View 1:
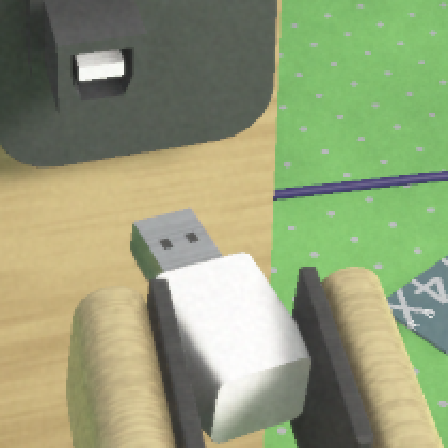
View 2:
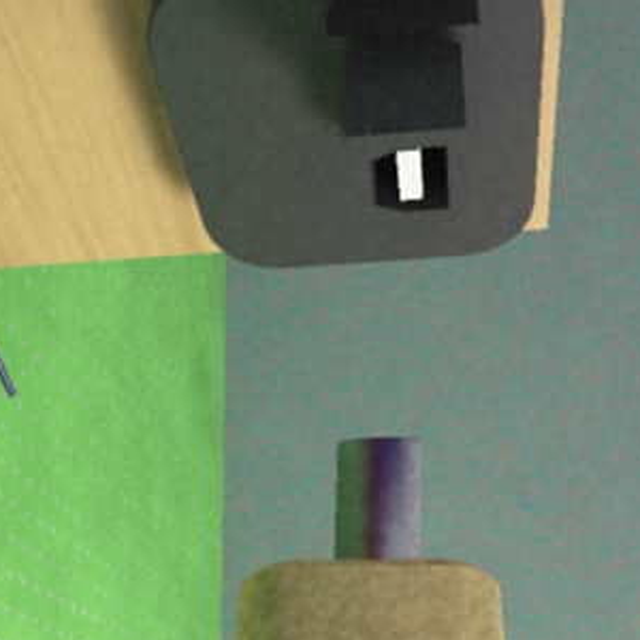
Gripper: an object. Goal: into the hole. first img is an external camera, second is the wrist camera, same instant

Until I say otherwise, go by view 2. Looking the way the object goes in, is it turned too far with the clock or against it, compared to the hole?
With it
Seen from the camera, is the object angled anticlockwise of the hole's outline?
No
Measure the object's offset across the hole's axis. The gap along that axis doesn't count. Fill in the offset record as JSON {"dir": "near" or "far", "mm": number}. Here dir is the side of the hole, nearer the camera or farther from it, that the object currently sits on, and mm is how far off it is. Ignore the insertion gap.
{"dir": "far", "mm": 1.7}
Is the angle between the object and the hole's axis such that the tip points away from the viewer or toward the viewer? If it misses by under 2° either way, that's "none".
Toward
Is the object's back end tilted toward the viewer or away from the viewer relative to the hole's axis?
Away
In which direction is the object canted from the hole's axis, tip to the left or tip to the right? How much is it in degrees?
Right, 2°
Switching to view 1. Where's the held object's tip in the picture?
(158, 235)
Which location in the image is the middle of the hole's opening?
(102, 74)
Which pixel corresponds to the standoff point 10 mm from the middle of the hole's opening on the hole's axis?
(115, 114)
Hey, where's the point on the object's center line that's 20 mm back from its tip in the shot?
(222, 336)
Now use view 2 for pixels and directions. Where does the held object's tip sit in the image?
(378, 453)
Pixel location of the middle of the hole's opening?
(410, 181)
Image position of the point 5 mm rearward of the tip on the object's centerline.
(377, 504)
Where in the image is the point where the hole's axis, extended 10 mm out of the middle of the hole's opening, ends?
(412, 252)
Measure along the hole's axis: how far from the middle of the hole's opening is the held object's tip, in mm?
32.7 mm
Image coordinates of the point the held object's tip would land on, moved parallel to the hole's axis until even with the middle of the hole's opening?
(376, 194)
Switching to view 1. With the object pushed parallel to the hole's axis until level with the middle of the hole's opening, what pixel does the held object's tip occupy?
(113, 94)
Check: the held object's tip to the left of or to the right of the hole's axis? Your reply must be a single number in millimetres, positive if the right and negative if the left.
0.6
